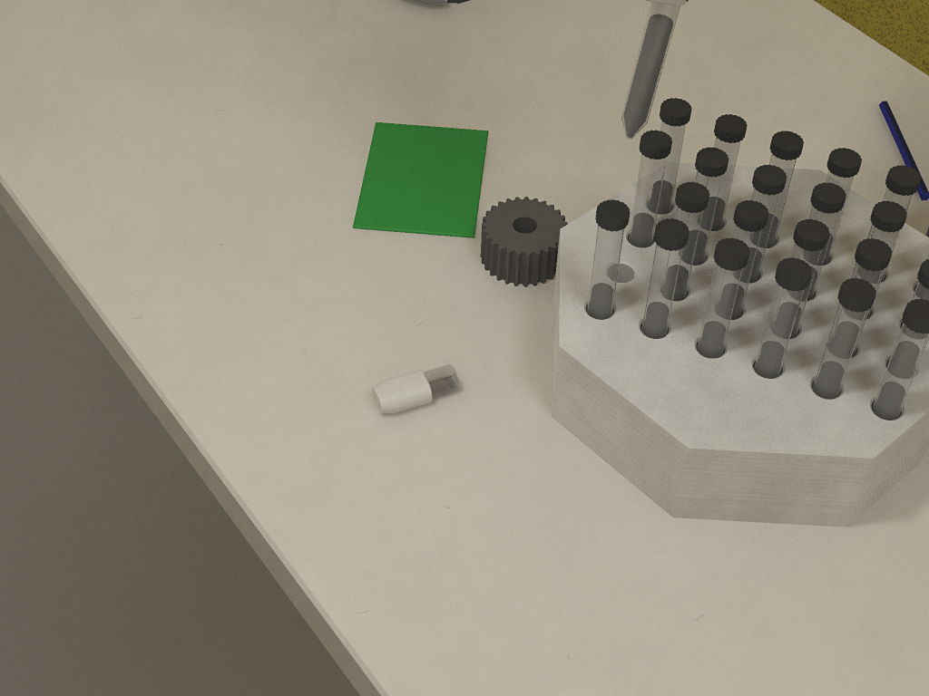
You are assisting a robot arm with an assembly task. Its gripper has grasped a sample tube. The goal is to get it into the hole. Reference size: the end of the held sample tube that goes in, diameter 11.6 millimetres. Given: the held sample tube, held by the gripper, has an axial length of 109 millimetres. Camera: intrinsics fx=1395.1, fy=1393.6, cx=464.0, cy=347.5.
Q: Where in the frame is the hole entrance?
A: [621, 271]

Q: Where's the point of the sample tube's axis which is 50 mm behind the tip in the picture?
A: [655, 42]

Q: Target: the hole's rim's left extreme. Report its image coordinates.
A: [607, 269]

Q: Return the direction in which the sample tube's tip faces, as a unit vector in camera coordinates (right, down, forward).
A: [-0.13, 0.67, 0.73]

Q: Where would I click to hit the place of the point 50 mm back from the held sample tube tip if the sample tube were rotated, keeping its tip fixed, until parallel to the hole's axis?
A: [642, 41]

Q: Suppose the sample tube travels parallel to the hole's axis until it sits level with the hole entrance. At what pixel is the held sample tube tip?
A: [610, 269]

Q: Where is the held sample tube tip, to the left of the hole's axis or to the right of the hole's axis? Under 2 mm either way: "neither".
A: Left

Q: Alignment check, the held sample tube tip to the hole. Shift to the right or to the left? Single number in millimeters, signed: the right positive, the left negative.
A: 4.9

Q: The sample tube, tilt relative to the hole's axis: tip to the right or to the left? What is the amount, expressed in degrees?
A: Left, 6 deg

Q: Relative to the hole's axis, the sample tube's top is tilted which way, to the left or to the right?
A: Right

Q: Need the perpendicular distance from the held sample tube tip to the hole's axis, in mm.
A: 5.0 mm
